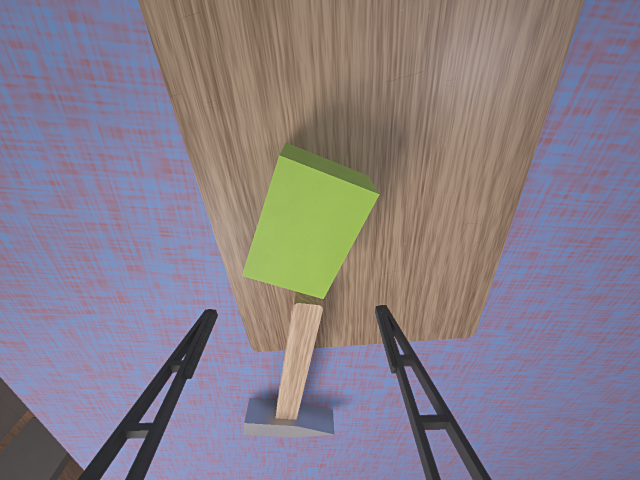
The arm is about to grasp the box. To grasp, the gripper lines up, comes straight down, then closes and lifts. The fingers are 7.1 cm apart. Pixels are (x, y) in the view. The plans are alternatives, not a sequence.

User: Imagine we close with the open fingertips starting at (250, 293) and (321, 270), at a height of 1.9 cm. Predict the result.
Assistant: A finger hits the box on the way in.

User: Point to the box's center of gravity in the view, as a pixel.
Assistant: (305, 225)

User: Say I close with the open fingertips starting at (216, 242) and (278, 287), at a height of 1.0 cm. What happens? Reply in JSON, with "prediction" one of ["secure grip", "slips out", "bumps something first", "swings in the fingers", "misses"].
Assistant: {"prediction": "misses"}
